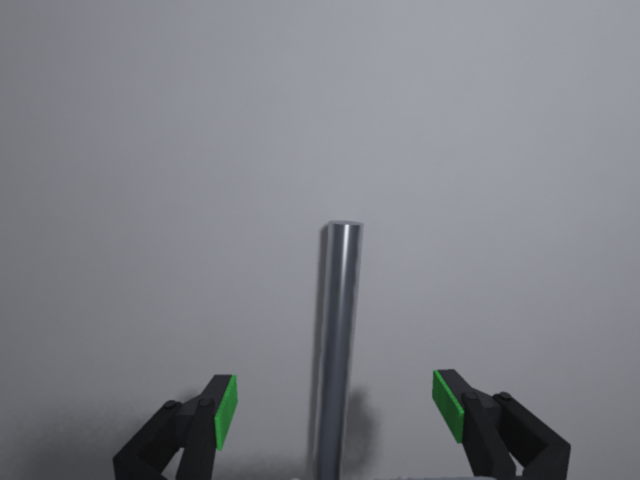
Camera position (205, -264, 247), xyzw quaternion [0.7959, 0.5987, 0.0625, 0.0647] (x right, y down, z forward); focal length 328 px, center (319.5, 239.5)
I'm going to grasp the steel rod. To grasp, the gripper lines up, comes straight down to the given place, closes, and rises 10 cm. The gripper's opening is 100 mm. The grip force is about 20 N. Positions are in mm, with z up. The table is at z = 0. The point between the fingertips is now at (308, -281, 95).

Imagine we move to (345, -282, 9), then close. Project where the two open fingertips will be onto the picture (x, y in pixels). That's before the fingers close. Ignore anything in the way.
(276, 361) and (403, 358)

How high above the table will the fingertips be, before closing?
9 mm

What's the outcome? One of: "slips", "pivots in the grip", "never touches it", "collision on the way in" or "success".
success
